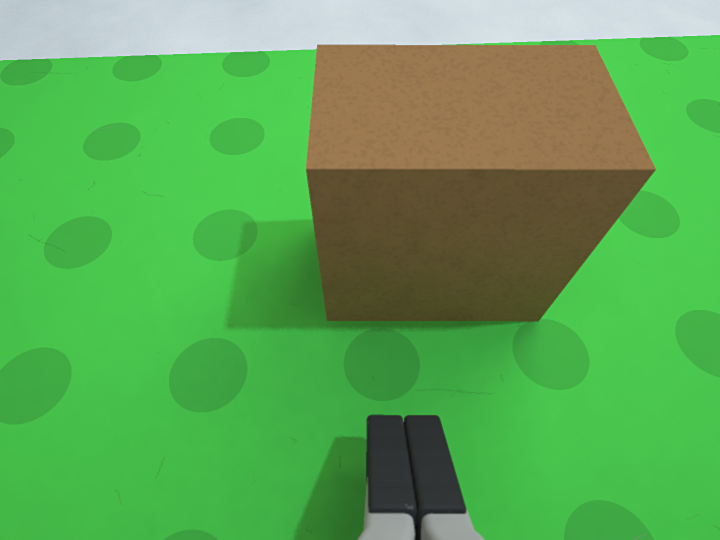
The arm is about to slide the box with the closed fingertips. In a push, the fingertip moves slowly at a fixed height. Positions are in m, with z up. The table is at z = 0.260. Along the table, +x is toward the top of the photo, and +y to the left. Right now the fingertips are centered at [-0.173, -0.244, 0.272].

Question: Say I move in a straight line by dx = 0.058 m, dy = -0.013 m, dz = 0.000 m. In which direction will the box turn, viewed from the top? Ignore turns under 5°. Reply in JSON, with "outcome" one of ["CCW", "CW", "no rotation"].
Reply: {"outcome": "no rotation"}

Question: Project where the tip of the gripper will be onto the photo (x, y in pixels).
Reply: [436, 243]
